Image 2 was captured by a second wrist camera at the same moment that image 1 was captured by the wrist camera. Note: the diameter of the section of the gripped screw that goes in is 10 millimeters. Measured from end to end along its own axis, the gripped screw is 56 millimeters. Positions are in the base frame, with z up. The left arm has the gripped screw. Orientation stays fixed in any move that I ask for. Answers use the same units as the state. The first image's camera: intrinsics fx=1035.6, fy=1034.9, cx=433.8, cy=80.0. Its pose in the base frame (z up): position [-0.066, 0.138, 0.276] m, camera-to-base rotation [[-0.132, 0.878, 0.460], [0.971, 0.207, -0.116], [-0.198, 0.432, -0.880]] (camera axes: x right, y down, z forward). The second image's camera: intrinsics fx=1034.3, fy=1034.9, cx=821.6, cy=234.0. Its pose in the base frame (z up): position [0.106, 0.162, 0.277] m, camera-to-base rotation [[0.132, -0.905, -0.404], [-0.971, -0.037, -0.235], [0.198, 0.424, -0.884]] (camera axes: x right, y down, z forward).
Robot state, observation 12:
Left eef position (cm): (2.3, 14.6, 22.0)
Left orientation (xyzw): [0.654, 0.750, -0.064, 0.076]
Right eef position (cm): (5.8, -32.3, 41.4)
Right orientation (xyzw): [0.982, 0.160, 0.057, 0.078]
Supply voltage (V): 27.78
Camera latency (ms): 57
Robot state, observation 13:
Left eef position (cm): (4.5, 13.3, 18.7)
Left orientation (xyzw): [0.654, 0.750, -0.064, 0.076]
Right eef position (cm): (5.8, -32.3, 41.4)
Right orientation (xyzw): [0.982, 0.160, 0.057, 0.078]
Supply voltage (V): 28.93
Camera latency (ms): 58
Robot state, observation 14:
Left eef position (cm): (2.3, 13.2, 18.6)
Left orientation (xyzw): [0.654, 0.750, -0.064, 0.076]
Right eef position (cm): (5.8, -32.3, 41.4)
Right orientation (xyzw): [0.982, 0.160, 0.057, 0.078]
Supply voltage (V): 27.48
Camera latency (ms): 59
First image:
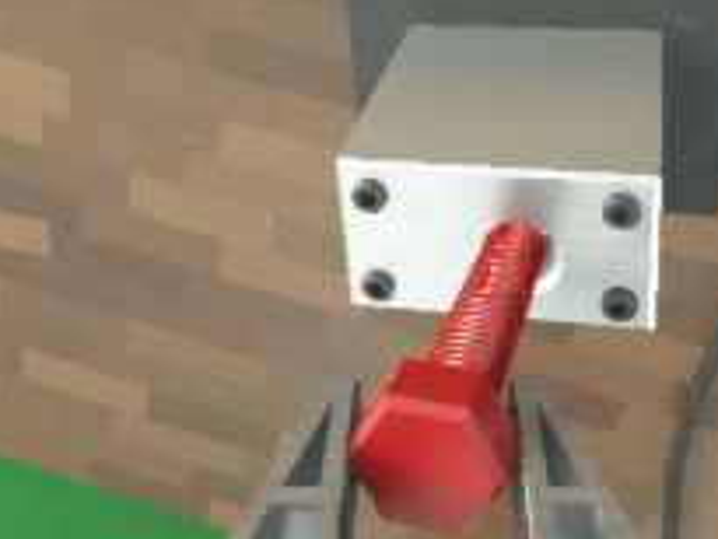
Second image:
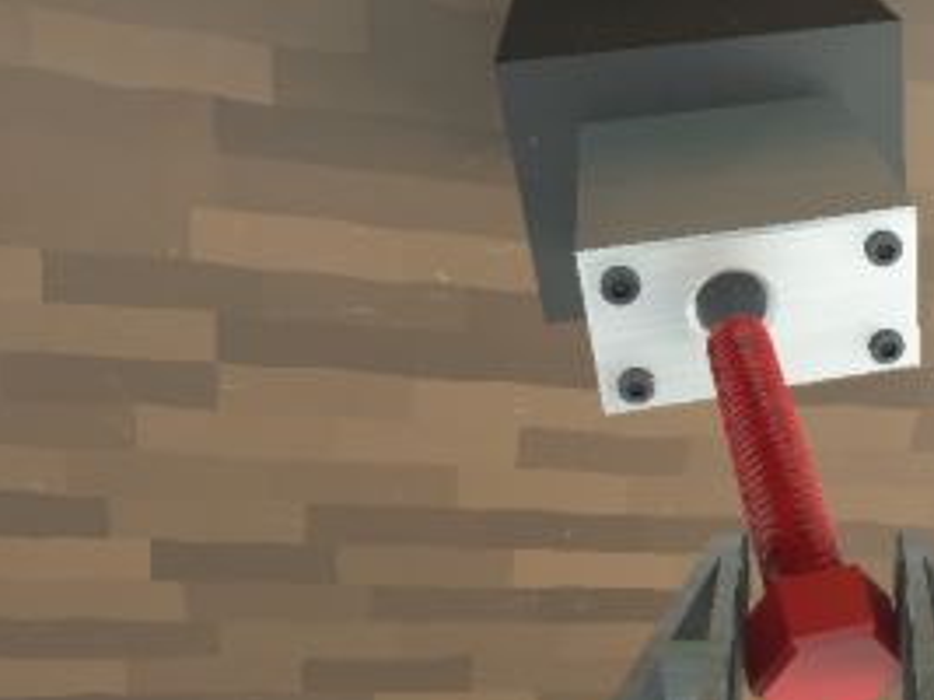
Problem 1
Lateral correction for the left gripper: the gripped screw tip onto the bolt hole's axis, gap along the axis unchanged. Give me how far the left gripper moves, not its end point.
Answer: (0.4, 0.1, 0.0)
